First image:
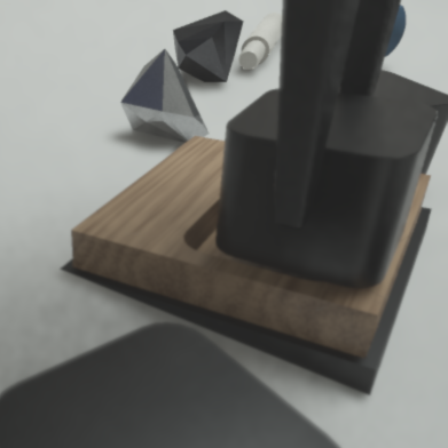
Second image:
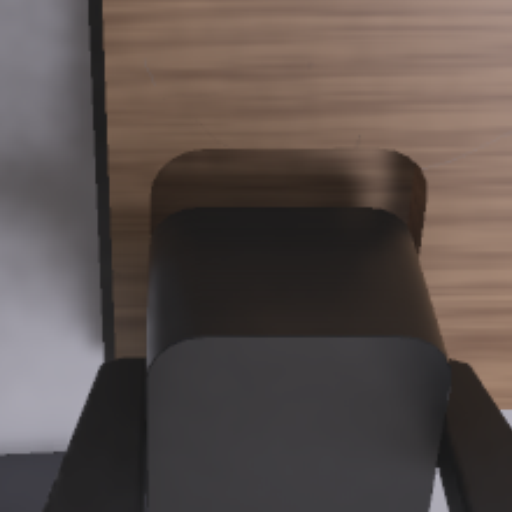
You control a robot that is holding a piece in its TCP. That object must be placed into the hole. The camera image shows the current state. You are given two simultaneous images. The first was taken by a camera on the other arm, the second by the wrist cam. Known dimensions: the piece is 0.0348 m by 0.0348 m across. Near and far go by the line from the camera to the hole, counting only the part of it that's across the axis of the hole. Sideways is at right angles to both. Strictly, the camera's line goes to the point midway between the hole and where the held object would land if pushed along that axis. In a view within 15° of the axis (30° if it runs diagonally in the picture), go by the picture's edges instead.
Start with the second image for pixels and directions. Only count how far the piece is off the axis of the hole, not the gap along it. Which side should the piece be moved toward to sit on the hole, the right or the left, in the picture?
right

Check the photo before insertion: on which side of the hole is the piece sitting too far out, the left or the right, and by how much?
The left, 2 mm

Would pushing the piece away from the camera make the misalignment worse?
Yes
